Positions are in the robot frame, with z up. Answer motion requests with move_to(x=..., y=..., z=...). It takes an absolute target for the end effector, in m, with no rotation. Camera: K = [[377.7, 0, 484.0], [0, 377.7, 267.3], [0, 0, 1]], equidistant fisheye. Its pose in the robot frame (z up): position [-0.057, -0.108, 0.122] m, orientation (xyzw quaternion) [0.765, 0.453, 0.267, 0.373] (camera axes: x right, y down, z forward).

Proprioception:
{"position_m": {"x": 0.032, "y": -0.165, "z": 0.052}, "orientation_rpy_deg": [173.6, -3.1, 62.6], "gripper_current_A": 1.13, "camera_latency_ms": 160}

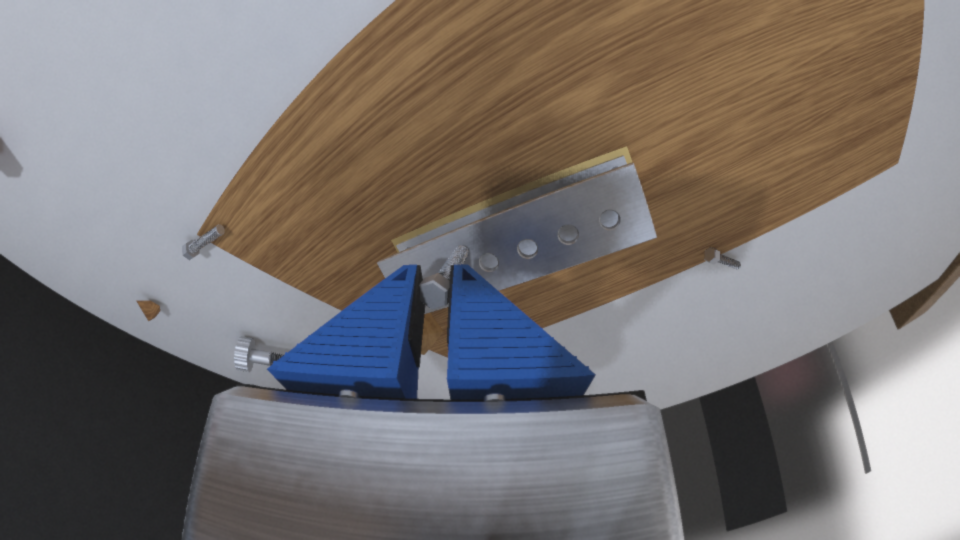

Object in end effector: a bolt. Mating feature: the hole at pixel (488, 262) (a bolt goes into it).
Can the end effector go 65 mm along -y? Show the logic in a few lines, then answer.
Now at {"x": 0.032, "y": -0.165, "z": 0.052}
Move by {"x": 0.000, "y": -0.065, "z": 0.000}
x: 0.032 + 0.000 = 0.032
y: -0.165 - 0.065 = -0.230
z: 0.052 + 0.000 = 0.052
Answer: move_to(x=0.032, y=-0.230, z=0.052)
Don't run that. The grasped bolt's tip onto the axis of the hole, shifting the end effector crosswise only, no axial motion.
move_to(x=0.039, y=-0.157, z=0.057)
